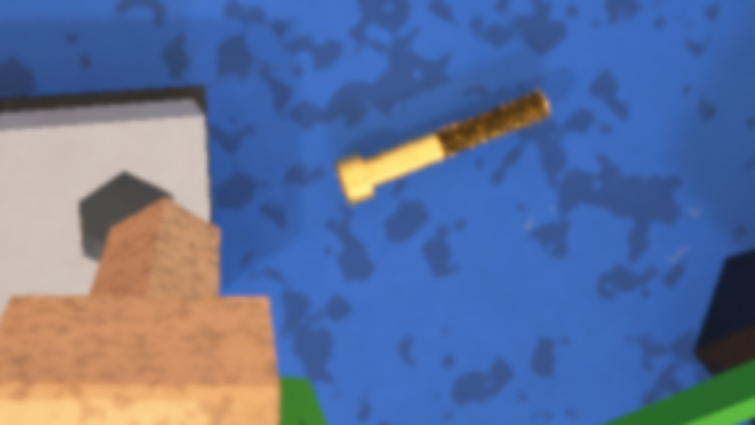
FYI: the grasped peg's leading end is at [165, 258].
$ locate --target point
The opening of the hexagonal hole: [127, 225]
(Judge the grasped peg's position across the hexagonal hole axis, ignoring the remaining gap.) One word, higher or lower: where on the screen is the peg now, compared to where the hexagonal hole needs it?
higher

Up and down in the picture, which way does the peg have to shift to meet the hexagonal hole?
Down

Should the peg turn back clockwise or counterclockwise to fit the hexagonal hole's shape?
counterclockwise

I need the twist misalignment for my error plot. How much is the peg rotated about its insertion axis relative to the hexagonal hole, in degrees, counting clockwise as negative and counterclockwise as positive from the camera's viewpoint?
-3°

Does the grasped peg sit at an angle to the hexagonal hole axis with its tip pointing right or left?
right

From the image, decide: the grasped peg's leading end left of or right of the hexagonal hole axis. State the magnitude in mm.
3.4 mm right

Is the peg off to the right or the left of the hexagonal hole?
It's off to the right.

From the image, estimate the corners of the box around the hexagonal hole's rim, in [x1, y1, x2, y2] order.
[78, 173, 176, 275]

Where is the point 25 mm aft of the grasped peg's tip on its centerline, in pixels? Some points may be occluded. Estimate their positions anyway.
[158, 304]

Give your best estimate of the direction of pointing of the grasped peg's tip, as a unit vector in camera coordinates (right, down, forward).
[0.03, -0.33, 0.94]

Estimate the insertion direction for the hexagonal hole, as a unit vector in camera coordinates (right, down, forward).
[-0.08, -0.32, 0.94]

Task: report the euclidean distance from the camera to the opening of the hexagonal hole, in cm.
25.8 cm

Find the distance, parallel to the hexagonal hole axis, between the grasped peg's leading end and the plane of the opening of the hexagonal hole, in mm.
Unclear from nearly end-on: probably 22 to 49 mm. A side view would help.

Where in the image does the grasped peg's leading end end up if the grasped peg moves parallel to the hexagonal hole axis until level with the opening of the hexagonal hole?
[146, 199]

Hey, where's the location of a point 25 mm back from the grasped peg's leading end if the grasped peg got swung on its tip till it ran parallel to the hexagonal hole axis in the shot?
[179, 302]

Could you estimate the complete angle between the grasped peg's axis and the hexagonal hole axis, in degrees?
6
